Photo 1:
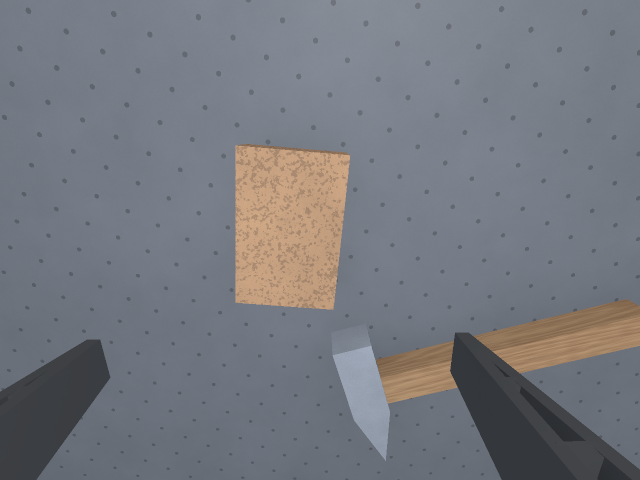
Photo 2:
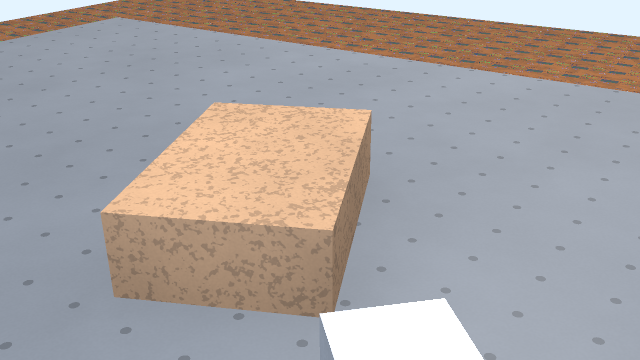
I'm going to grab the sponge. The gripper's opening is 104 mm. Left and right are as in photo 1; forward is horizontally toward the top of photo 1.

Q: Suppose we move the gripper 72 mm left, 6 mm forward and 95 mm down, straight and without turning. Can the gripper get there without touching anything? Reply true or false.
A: true

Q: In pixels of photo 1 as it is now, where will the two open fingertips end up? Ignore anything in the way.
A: (79, 240) and (262, 236)

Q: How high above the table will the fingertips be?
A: 32 mm

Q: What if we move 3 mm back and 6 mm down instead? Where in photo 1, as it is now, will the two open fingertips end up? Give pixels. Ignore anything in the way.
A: (118, 354) and (443, 347)

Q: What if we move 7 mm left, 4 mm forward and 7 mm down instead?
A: (95, 332) and (422, 326)
